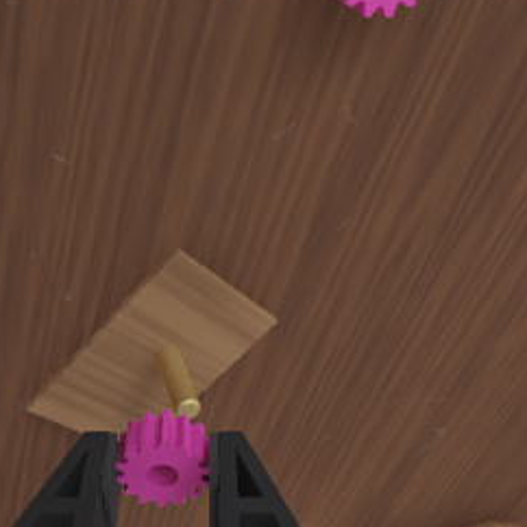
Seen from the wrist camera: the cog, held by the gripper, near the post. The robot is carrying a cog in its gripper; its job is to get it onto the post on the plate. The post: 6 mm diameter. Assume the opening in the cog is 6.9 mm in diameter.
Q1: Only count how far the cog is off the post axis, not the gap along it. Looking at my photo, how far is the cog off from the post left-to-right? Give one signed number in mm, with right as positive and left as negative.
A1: -7.3 mm

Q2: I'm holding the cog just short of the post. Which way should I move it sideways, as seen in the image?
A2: Right.

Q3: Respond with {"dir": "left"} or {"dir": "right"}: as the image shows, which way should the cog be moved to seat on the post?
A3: {"dir": "right"}

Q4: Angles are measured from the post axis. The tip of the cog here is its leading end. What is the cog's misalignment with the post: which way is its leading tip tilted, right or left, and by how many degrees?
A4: Right, 15 degrees

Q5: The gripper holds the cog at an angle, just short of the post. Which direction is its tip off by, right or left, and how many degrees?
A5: Right, 15 degrees

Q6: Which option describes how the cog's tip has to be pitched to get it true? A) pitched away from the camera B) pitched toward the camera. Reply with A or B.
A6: B

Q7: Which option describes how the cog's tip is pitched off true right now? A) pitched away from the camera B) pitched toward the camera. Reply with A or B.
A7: A

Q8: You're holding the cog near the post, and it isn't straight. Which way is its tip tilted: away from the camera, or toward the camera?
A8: away

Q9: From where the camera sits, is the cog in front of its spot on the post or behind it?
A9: behind

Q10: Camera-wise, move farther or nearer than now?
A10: Nearer
